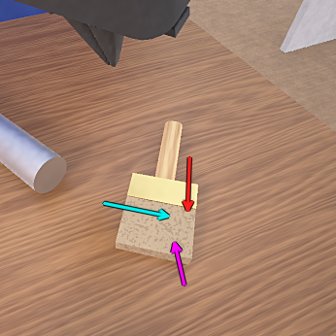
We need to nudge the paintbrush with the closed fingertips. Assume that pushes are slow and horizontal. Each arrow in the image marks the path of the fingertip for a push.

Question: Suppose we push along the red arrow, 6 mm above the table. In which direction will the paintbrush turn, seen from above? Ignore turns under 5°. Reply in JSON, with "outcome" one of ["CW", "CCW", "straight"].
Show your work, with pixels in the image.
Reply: The push goes from (189, 158) to (187, 209).
In the image, it goes mostly down.
The center of mass is at (162, 192).
The push's line passes right of the center of mass.
Pushing down, right of the center of mass, turns it clockwise.
Answer: {"outcome": "CW"}
